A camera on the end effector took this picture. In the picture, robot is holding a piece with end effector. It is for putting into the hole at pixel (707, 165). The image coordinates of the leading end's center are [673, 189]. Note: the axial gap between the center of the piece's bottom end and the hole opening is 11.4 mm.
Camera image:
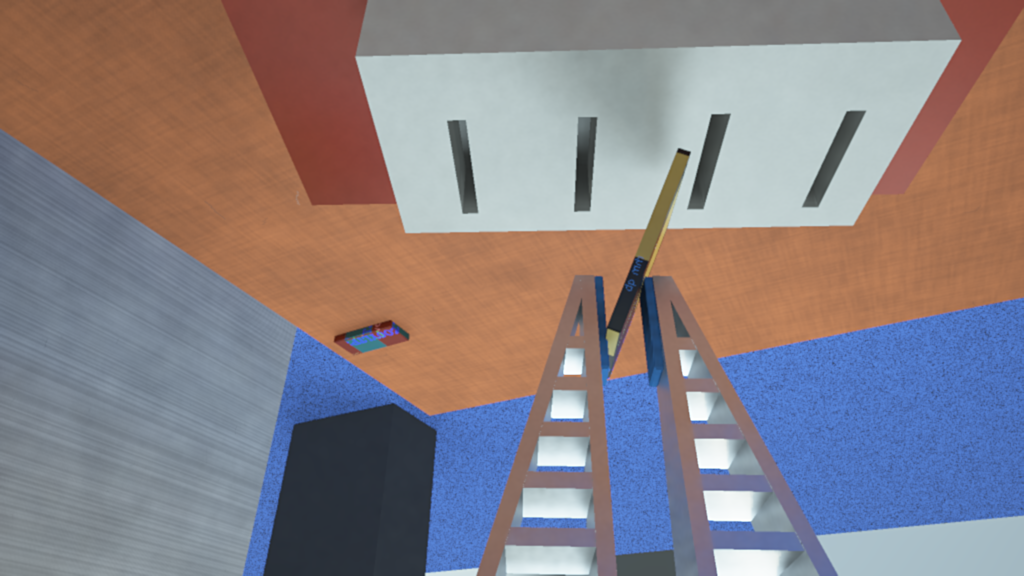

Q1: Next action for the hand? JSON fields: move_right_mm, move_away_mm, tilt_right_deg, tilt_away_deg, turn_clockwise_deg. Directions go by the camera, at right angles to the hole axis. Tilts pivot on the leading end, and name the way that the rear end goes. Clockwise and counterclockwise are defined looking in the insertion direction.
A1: {"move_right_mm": 6.5, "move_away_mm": 8.4, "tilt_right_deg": 25, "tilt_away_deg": -4, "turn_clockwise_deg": -1}
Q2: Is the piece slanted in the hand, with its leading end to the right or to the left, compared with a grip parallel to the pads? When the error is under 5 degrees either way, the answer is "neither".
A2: right
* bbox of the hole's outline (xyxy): [686, 113, 731, 209]
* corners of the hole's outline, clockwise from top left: [711, 114], [731, 113], [703, 209], [686, 209]
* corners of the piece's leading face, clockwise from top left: [678, 146], [691, 150], [668, 225], [657, 221]
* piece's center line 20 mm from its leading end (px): [633, 289]
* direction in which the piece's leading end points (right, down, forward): [0.39, -0.85, 0.34]
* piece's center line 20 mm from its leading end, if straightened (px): [688, 287]
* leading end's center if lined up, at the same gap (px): [716, 212]
